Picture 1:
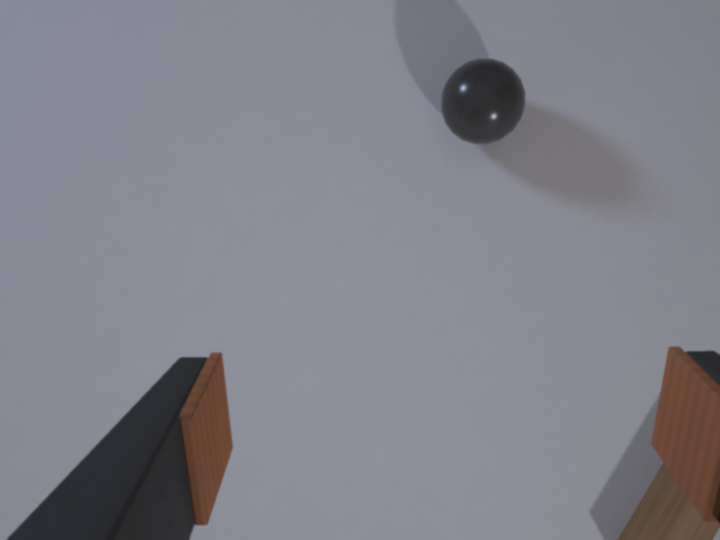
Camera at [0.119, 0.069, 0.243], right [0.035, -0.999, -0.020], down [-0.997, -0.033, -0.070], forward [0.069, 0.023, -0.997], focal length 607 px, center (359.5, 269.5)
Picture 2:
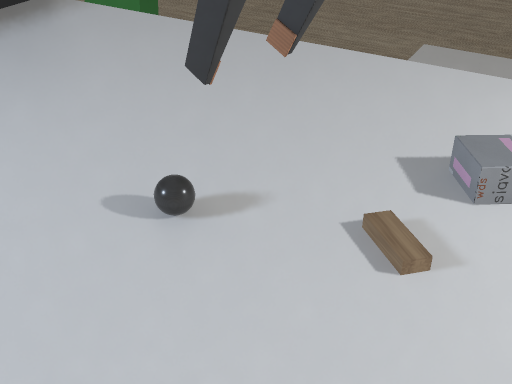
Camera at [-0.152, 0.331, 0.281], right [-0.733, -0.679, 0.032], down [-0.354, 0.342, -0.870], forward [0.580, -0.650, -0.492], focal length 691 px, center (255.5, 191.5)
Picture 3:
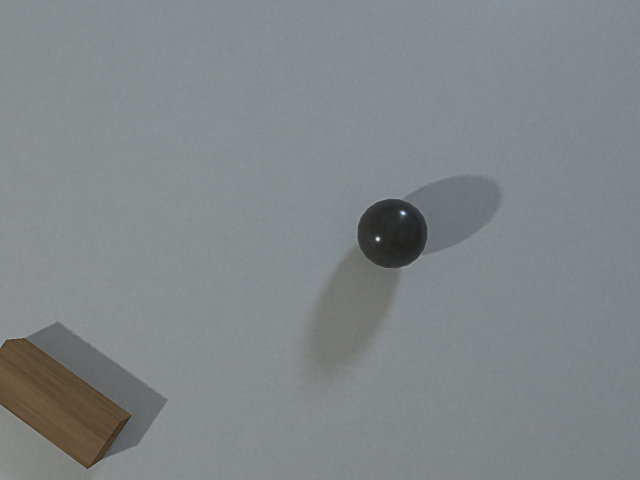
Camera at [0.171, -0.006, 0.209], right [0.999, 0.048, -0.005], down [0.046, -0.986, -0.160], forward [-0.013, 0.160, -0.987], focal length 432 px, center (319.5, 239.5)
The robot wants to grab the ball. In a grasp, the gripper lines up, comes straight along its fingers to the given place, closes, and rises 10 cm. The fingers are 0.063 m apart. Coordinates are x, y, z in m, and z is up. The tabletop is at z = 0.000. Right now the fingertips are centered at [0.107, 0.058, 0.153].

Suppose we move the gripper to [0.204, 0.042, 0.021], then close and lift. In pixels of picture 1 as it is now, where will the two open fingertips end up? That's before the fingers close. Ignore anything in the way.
[366, 88] and [536, 84]

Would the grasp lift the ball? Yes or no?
Yes

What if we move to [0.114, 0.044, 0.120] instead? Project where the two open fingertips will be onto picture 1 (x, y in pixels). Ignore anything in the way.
[338, 344] and [654, 340]

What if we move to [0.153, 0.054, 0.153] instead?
[274, 98] and [690, 90]
